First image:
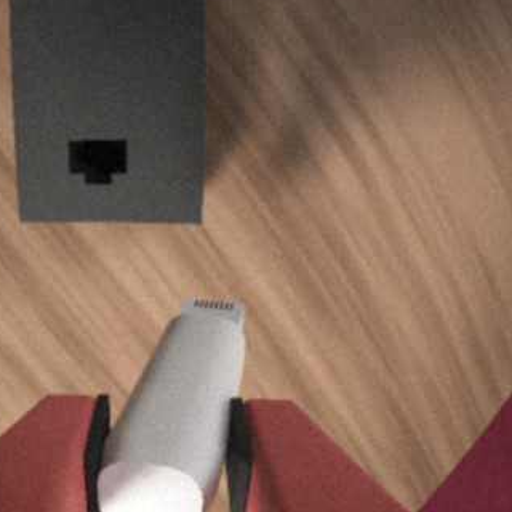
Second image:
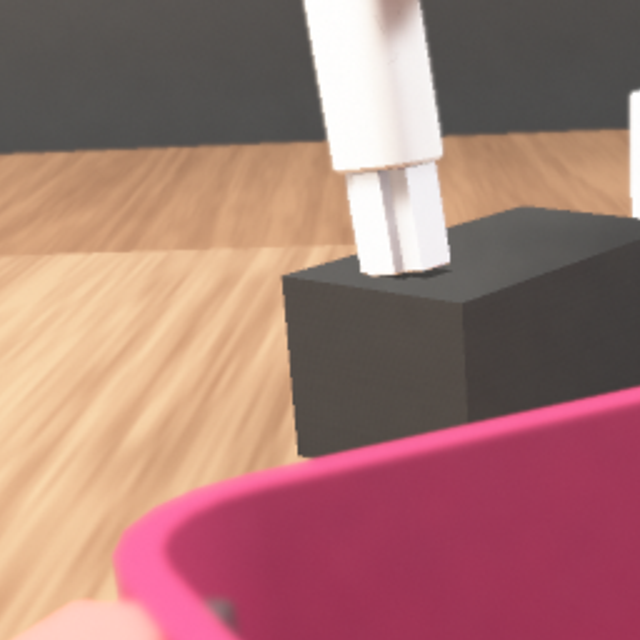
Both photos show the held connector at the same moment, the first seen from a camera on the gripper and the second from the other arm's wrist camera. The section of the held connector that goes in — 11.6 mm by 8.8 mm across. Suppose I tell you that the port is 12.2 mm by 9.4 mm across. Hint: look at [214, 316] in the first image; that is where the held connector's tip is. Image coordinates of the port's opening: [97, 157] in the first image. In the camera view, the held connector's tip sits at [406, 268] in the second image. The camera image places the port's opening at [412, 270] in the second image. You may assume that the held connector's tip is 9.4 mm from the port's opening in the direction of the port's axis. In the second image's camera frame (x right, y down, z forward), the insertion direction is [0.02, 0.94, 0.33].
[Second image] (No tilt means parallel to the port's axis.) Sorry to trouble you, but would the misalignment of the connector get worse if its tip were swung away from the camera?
No
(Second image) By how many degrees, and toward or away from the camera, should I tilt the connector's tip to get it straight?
5 degrees, away from the camera.
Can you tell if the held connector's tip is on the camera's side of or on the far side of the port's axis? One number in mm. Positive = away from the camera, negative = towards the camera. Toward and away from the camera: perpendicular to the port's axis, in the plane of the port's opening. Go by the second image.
-39.0
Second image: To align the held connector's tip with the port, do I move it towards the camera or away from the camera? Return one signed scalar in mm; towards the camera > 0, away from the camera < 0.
-39.0
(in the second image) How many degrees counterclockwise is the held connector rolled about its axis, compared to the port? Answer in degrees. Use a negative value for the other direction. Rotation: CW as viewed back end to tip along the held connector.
0
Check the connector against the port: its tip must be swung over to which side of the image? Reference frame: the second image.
Left
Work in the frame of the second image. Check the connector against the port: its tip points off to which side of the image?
Right
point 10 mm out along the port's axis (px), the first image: [87, 163]
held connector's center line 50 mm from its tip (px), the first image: [161, 469]
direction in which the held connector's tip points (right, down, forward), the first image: [0.26, -0.39, 0.88]
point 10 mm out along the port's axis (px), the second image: [408, 213]
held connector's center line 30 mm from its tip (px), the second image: [371, 59]
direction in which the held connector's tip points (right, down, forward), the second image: [0.13, 0.96, 0.25]
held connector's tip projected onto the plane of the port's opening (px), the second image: [410, 330]
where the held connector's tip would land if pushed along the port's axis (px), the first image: [214, 299]
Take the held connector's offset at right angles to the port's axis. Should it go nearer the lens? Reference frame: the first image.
Yes
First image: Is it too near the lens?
No
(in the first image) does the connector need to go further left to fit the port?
yes
